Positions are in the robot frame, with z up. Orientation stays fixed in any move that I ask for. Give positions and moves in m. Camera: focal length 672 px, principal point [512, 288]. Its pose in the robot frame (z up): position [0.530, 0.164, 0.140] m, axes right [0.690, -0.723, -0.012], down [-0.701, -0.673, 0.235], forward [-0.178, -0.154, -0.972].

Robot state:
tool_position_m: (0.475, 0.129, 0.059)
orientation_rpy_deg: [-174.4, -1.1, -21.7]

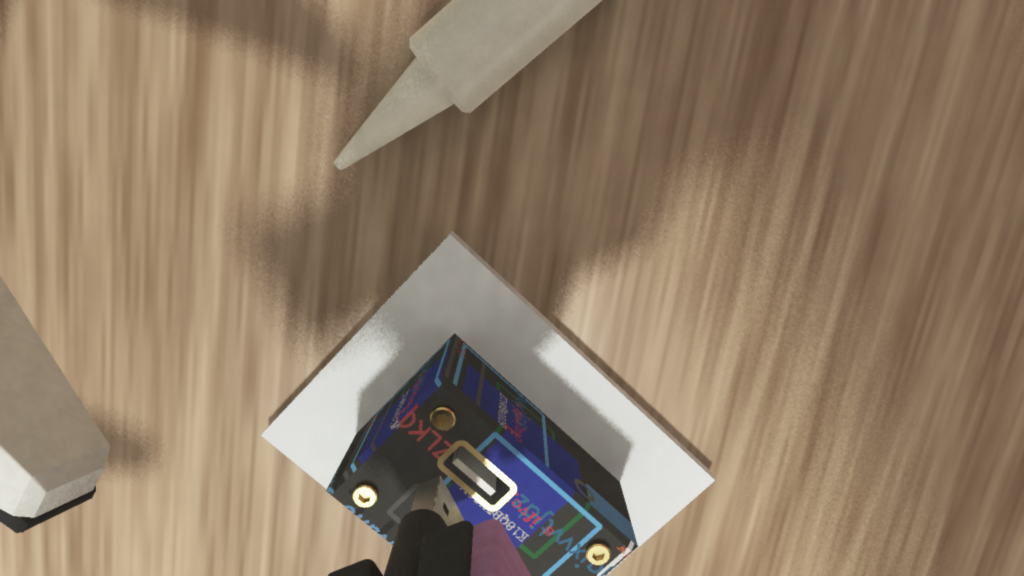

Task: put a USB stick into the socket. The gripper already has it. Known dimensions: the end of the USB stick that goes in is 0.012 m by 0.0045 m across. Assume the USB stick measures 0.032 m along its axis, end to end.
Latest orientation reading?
[-174.4, -1.1, -21.7]

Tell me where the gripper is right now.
(0.475, 0.129, 0.059)
